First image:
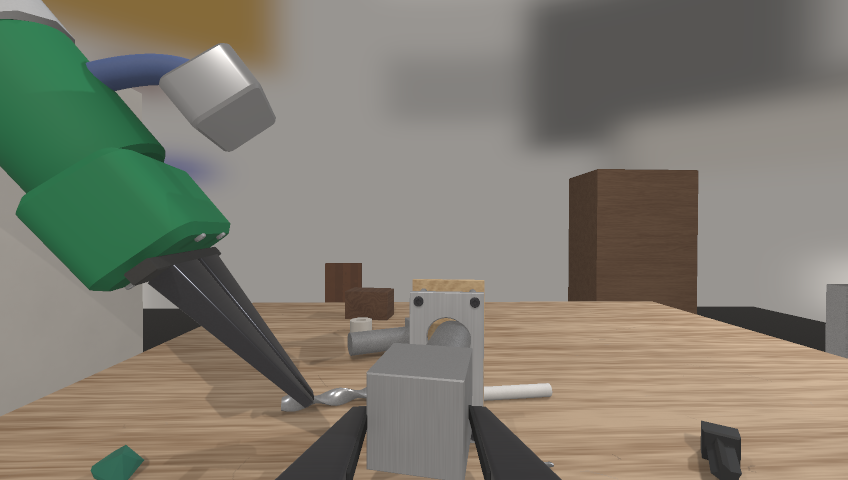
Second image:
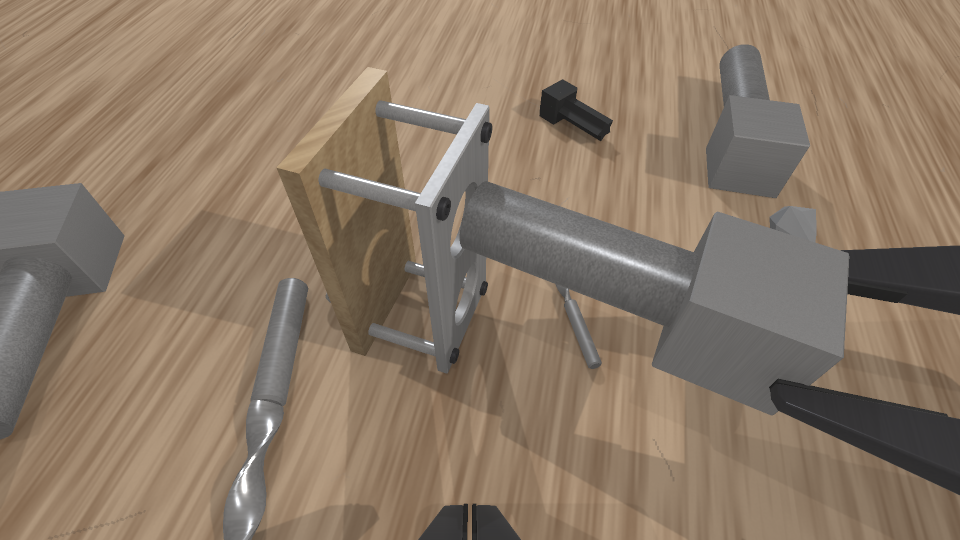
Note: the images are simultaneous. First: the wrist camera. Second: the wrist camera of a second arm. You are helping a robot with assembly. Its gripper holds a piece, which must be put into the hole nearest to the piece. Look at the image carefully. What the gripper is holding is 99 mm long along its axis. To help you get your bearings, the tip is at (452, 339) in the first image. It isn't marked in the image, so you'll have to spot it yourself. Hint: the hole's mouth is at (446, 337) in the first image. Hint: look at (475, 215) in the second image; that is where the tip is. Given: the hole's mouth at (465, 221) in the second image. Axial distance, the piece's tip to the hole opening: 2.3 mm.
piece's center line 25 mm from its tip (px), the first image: (446, 353)
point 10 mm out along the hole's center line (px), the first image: (445, 342)
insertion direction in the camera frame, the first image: [0.08, -0.01, 1.00]
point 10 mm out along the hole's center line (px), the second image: (495, 229)
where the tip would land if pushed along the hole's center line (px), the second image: (469, 213)
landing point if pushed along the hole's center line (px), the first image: (452, 338)

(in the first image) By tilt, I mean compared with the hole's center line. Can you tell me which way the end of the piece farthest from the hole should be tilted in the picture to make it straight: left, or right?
Right

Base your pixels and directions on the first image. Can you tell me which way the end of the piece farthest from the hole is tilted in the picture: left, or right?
Left

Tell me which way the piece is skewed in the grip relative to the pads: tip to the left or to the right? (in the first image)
right

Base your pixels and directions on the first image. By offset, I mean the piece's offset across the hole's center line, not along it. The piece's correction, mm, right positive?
-3.6 mm

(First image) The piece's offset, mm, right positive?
3.6 mm

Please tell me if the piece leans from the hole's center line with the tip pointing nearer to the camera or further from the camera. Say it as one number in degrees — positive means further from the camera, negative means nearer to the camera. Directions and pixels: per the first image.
-1

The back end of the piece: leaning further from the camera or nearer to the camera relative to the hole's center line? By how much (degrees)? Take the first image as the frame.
further, 1°
